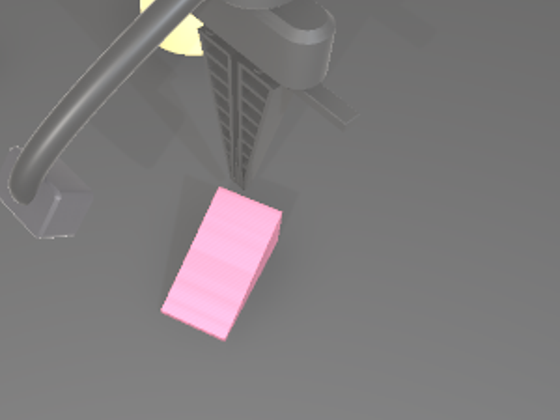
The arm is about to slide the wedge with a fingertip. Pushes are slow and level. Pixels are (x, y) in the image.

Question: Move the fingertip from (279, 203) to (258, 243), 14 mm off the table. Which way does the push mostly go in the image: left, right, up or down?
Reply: down

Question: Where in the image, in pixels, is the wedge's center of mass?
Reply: (229, 253)

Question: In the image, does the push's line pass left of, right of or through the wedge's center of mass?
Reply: Right of it

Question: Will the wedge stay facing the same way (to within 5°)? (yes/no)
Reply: no
